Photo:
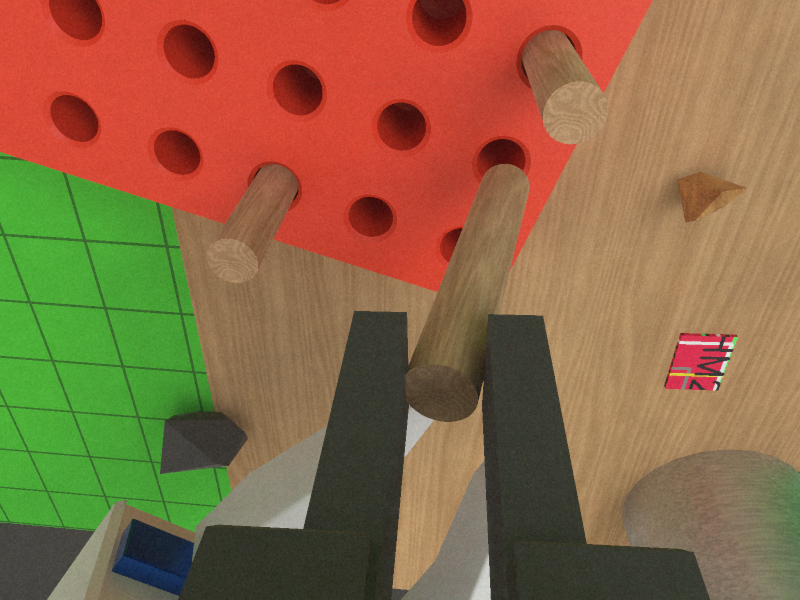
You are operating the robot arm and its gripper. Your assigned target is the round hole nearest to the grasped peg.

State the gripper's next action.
Tilt the grasped peg's tail end 11 deg right, pivoting on its tip. Then guide it straight in.
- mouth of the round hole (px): (501, 164)
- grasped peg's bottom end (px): (505, 186)
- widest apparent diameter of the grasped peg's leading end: 48 px
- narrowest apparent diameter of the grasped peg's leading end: 44 px
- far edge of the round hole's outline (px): (504, 186)
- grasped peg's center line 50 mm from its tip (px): (474, 282)
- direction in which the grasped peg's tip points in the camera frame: [0.27, -0.57, 0.78]
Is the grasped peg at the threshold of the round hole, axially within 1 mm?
no
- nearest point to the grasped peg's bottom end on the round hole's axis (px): (504, 187)
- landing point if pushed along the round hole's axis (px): (501, 162)
